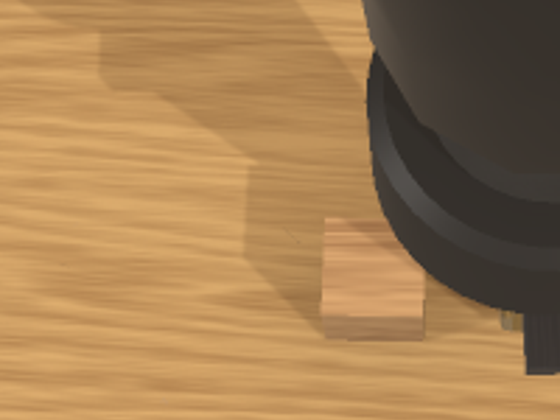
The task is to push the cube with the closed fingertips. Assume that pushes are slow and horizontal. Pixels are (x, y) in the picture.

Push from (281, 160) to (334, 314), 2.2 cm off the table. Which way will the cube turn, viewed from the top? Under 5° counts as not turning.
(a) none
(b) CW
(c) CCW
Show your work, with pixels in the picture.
In the picture, it goes mostly down.
The center of mass is at (374, 280). Projected to the push's height, it's at (374, 273).
The push's line passes left of the center of mass.
Pushing down, left of the center of mass, turns it counterclockwise.
Answer: c
